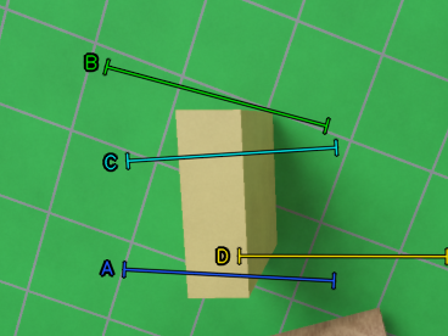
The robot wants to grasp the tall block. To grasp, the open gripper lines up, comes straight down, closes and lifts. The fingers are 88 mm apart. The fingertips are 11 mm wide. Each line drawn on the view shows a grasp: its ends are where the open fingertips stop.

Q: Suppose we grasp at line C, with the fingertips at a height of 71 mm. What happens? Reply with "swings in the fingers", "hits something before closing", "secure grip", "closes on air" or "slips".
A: secure grip
